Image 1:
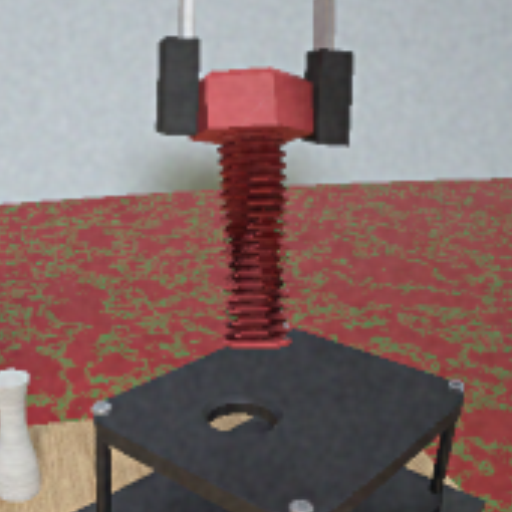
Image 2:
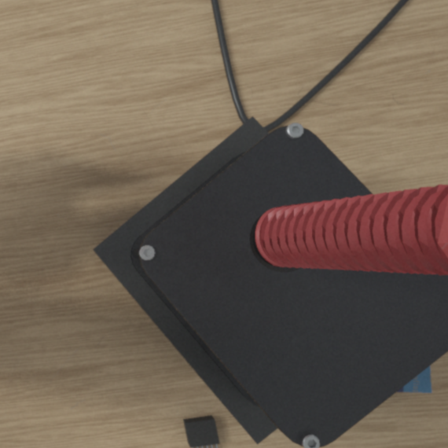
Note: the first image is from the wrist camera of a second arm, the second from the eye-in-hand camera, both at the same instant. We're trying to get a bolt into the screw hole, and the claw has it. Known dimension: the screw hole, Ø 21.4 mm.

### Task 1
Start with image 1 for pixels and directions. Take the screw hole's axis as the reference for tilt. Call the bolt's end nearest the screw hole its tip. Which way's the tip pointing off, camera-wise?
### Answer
Toward the camera.
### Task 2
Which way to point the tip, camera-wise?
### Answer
Away from the camera.
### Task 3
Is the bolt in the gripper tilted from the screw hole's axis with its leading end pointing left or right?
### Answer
right
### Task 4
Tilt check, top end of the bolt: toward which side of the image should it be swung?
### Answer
Right
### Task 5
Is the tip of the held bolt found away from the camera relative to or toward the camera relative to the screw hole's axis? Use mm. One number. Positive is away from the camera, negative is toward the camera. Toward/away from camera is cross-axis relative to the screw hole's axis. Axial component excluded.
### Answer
-13
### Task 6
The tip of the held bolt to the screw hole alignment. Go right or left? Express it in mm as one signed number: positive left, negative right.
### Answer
3
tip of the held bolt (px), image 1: (257, 344)
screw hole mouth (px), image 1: (242, 413)
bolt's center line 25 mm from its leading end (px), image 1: (255, 254)
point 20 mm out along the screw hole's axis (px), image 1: (246, 354)
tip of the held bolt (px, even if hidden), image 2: (279, 236)
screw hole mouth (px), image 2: (283, 239)
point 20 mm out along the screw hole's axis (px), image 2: (309, 237)
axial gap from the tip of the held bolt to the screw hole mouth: 29 mm
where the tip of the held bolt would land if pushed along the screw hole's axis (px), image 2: (247, 239)
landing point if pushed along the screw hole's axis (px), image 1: (251, 435)
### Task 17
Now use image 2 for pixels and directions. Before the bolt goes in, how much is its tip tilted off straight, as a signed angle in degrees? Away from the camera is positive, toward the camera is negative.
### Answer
-18°
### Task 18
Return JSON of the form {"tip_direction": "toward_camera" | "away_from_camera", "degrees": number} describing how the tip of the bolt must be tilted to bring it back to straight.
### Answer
{"tip_direction": "away_from_camera", "degrees": 18}
